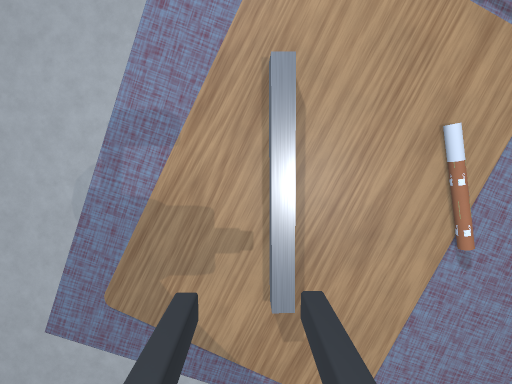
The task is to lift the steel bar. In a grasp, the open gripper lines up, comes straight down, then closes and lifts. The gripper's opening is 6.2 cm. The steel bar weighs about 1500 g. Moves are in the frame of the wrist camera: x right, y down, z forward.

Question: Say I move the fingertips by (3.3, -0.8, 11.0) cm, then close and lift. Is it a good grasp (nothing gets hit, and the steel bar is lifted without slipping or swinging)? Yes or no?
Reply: No

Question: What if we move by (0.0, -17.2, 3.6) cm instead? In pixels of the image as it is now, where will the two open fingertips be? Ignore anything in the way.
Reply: (208, 53) and (292, 54)

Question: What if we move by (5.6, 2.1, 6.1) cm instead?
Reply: (281, 301) and (355, 300)

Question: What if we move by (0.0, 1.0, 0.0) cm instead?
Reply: (198, 323) and (300, 322)

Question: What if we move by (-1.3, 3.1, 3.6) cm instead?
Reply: (191, 327) and (274, 326)
